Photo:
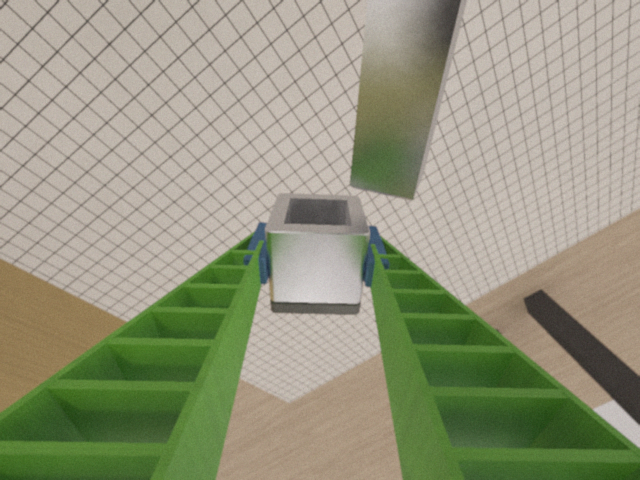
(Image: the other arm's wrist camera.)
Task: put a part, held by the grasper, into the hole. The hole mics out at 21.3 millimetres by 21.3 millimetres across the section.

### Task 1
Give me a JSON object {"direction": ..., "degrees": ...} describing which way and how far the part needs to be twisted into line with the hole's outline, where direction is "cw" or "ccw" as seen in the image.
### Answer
{"direction": "ccw", "degrees": 24}

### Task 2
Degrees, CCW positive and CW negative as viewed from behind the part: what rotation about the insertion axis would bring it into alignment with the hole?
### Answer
24°

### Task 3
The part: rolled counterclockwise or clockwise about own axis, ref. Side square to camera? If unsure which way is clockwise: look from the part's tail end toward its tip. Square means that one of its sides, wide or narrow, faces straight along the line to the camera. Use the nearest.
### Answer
Clockwise

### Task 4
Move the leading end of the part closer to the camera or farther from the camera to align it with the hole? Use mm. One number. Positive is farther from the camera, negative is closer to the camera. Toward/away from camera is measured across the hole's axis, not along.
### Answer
-8.7

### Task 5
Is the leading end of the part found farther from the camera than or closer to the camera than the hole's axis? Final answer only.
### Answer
Farther

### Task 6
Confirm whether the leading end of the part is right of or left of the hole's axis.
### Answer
Right

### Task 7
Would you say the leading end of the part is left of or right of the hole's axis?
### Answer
Right

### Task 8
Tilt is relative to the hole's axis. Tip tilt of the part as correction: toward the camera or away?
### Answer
As correction, the tip should be tilted 5° toward the camera.

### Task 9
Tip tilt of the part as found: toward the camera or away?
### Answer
As found, the tip is tilted 5° away from the camera.
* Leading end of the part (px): (387, 183)
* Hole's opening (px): (318, 210)
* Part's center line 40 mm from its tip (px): (412, 45)
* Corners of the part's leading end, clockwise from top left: (369, 169), (418, 179), (409, 200), (353, 188)
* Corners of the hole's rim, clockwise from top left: (290, 198), (347, 199), (352, 225), (283, 223)
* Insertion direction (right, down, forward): [-0.04, 0.87, 0.50]
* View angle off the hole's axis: 66°
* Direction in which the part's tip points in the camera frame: [-0.04, 0.82, 0.57]
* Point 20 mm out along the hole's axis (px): (320, 151)
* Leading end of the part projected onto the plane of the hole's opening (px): (384, 206)
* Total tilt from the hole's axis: 5°
